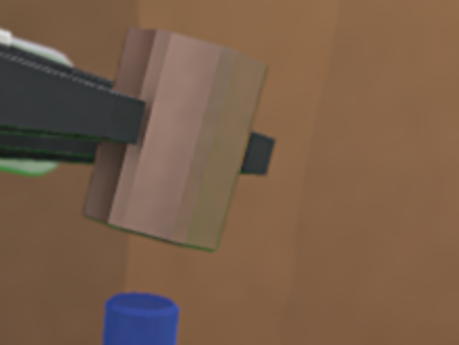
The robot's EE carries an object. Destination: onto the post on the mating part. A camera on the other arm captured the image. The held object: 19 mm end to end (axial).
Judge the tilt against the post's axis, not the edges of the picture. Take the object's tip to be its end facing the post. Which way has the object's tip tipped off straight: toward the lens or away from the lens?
Toward the lens, by 7°.
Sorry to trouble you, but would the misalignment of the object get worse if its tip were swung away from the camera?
No
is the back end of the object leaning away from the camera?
yes
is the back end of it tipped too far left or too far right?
right
